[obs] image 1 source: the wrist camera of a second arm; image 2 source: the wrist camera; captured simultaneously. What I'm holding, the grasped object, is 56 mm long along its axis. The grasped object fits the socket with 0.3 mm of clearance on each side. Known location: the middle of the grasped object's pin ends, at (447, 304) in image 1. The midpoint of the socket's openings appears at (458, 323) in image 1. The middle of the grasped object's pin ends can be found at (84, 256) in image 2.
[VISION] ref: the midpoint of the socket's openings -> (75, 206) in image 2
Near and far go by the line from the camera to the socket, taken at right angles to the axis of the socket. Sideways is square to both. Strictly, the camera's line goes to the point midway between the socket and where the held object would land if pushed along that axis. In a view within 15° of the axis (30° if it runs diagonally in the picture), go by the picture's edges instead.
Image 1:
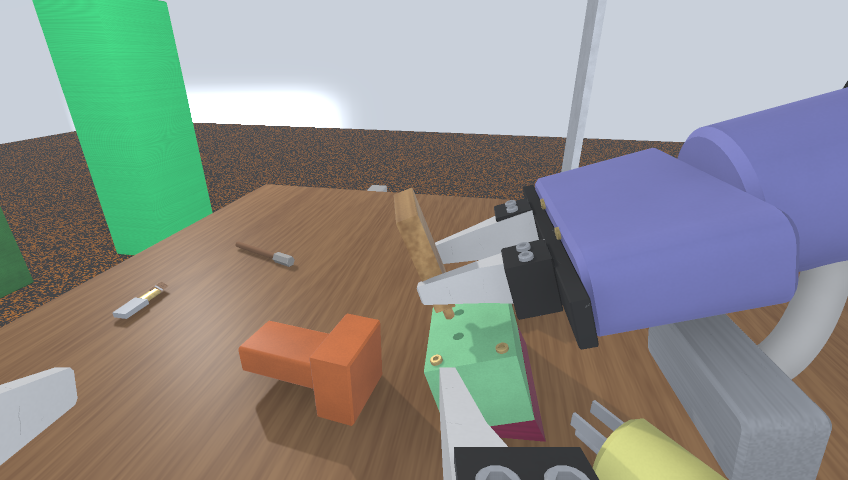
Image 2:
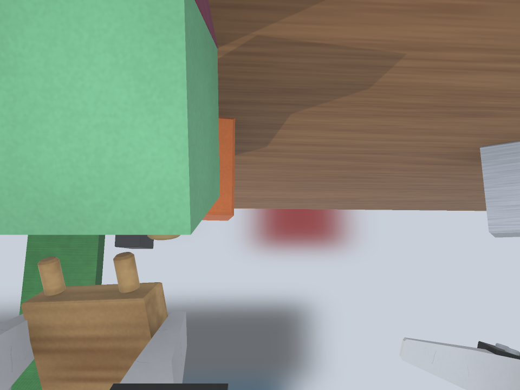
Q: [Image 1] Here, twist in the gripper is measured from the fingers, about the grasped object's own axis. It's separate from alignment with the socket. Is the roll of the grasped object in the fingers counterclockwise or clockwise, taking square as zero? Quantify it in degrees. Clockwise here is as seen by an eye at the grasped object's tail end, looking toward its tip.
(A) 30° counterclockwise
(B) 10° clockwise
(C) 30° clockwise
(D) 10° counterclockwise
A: D

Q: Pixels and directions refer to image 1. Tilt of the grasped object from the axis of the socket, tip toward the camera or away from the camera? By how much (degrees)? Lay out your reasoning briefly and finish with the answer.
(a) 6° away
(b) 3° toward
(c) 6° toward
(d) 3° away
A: If it were straight, the grasped object would be seen about 59° from end-on
It's seen about 53° from end-on
Its tail end leans 59 - 53 = 6° toward the camera, so its tip points away from the camera
Final answer: a

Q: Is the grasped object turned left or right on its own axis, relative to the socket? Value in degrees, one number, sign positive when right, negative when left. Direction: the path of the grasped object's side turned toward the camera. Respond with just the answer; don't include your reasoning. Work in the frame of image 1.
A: 10

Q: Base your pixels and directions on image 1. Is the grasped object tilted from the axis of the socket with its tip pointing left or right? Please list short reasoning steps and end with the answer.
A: Tip at (447, 304)
50 mm back along its center line: (410, 216)
If it were straight, that would be at (415, 210)
The difference has a component of 6.9 px left
At about 2.32 px/mm, that's 6.9 / 2.32 = 3.0 mm
Its tail end leans asin(3.0 / 50) = 3° that way, so its tip points right
Final answer: right
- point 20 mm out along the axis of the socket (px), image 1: (447, 289)
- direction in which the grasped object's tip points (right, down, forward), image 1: [0.34, 0.82, 0.46]
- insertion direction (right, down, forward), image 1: [0.30, 0.88, 0.37]
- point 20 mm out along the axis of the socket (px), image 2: (81, 292)
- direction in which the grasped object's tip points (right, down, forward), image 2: [-0.12, -0.98, -0.18]
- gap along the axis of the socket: 12.3 mm
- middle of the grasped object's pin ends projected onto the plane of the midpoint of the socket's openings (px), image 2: (81, 204)
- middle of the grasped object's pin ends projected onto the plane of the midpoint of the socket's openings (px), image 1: (454, 324)

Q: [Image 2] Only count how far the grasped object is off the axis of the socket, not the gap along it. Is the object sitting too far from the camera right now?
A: Yes

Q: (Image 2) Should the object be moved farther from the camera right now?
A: No

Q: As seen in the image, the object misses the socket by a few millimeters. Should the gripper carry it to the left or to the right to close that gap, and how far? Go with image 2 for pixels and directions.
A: To the left, 1.2 mm

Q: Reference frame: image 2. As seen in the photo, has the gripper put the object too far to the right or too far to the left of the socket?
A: It has put it too far to the right.
